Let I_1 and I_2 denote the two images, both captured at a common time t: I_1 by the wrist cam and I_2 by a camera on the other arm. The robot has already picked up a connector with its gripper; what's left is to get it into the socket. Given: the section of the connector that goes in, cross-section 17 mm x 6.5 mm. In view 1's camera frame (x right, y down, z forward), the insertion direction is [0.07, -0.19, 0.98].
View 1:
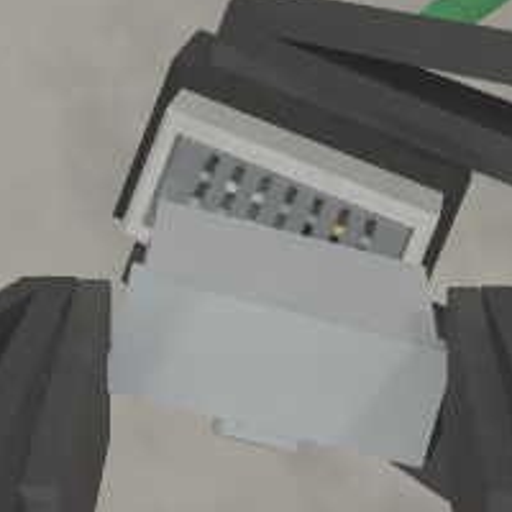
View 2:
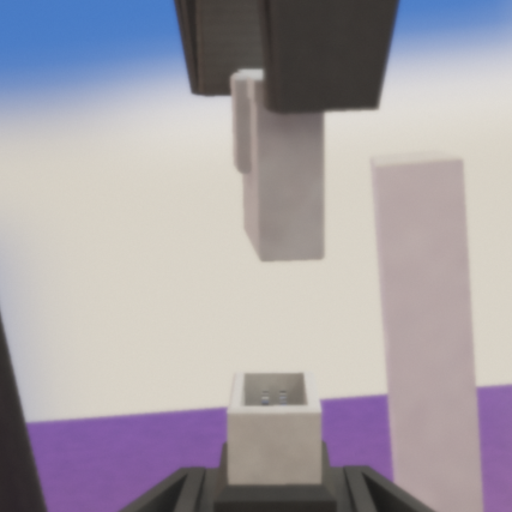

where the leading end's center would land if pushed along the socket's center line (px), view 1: (302, 223)
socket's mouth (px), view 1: (277, 226)
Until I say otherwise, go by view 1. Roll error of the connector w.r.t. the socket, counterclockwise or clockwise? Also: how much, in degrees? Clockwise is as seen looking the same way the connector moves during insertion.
counterclockwise, 6°
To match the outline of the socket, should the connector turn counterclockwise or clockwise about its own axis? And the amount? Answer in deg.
clockwise, 6°
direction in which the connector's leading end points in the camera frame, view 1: [-0.02, -0.23, 0.97]
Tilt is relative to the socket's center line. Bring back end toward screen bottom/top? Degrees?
Toward screen top, 3°
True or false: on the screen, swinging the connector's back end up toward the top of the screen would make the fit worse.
False
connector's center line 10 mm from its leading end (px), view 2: (280, 148)
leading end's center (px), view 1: (279, 280)
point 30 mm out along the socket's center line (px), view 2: (271, 105)
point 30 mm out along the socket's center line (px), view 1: (223, 347)
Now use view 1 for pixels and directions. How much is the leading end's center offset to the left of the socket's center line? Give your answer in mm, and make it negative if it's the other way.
-2
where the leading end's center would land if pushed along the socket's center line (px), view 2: (282, 391)
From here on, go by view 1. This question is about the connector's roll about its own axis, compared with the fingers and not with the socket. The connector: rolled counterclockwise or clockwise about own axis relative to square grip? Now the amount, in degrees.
clockwise, 13°
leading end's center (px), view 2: (281, 245)
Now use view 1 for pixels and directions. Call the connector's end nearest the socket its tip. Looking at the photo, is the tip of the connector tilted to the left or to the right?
To the left.
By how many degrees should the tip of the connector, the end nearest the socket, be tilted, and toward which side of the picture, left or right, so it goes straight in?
5° to the right
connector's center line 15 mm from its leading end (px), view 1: (278, 357)
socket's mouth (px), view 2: (274, 388)
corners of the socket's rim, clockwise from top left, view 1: (177, 132), (414, 228), (376, 320), (141, 225)
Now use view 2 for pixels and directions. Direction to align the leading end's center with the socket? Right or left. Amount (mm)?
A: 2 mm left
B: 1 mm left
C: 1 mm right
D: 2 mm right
B
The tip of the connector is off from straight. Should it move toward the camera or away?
toward
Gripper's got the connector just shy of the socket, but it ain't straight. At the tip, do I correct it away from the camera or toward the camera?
Toward
